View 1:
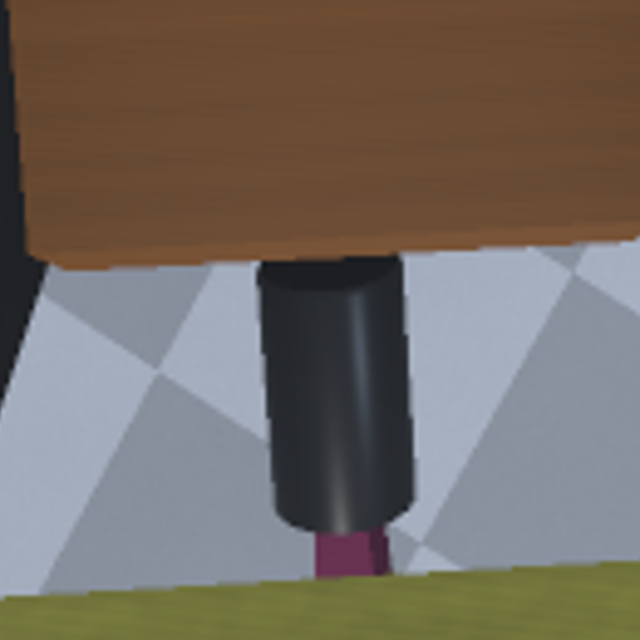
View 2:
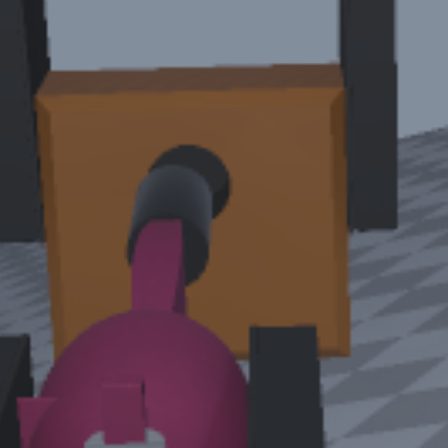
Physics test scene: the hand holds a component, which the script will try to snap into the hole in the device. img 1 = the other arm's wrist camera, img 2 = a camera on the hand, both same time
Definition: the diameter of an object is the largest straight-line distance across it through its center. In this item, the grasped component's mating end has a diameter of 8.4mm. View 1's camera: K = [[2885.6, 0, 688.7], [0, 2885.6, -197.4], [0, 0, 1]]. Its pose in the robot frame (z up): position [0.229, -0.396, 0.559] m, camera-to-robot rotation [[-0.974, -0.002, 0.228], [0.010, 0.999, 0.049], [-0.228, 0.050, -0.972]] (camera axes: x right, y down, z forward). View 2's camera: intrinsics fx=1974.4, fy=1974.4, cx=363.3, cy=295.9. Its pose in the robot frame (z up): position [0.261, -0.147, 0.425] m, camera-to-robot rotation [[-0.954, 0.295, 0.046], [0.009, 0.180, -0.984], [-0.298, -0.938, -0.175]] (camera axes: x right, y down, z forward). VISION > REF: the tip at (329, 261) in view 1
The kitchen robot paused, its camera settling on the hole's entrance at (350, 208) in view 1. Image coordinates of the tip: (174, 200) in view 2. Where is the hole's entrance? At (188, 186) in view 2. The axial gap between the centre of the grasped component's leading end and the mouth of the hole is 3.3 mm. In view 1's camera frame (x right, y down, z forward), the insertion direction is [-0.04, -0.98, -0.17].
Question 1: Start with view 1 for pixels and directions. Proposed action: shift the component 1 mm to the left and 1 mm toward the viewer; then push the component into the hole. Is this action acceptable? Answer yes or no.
No. That move goes the wrong way. Swing the component's back end 6° toward the viewer, pivoting on its tip. Shift the component 1 mm to the right and 1 mm toward the viewer. Then slide it straight in.
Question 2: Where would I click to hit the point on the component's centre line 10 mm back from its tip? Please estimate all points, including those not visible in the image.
(340, 417)
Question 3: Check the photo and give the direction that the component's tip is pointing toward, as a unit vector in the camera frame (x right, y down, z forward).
[-0.03, -0.96, -0.27]
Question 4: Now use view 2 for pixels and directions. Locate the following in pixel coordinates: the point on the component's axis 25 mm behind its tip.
(163, 290)
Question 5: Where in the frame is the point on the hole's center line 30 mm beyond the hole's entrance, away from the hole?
(176, 261)
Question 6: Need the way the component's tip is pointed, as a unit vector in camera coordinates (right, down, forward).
[-0.04, -0.40, 0.92]
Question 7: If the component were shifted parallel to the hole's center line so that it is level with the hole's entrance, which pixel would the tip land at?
(175, 192)
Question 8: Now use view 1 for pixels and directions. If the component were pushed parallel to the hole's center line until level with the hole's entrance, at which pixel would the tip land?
(325, 205)
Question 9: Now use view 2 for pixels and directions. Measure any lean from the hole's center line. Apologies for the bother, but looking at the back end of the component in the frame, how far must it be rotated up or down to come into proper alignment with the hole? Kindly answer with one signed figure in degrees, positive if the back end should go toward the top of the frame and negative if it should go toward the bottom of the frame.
+6°
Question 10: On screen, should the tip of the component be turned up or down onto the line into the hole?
down
